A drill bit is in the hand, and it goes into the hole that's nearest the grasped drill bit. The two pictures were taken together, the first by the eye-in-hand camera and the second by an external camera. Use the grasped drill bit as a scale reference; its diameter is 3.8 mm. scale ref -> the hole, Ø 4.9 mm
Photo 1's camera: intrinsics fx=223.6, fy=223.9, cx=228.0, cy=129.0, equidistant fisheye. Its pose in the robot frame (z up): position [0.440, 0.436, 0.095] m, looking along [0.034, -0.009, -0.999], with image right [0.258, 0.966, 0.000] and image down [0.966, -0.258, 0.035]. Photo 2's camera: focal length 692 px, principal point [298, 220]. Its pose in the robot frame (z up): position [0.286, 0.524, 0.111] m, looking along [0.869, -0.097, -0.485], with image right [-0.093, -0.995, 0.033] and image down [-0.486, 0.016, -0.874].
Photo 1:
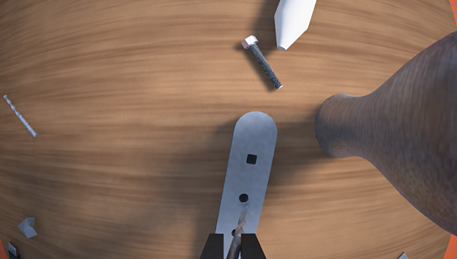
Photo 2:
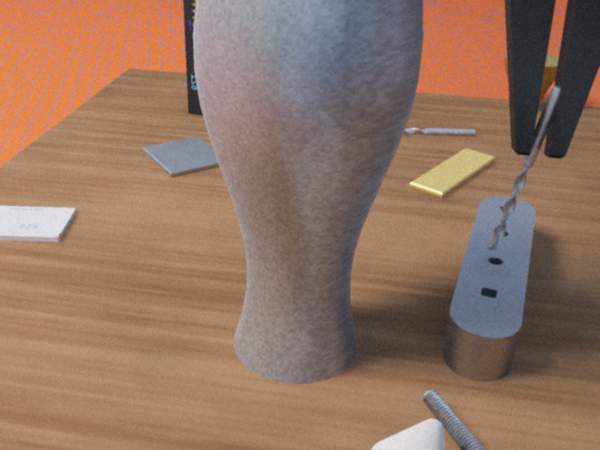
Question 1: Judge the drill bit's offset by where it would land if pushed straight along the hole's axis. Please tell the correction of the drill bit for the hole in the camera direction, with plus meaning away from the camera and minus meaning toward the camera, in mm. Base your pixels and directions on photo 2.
-4 mm
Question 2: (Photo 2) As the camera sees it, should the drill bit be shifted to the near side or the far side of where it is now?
the near side
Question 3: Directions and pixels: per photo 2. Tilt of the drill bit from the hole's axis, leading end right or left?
Left
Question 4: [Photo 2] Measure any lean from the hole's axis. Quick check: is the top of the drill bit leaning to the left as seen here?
No.
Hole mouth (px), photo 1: [243, 198]
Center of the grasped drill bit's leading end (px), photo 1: [246, 207]
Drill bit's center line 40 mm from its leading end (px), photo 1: [234, 250]
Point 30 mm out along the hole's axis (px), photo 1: [248, 224]
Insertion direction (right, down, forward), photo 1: [0.00, -0.03, 1.00]
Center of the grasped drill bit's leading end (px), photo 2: [492, 248]
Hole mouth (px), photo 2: [495, 260]
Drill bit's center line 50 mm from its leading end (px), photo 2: [547, 115]
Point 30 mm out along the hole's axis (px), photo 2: [511, 181]
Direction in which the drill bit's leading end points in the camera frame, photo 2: [-0.20, 0.85, 0.49]
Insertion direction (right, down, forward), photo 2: [-0.03, 0.87, 0.49]
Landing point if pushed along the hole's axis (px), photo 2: [491, 254]
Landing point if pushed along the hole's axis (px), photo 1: [246, 205]
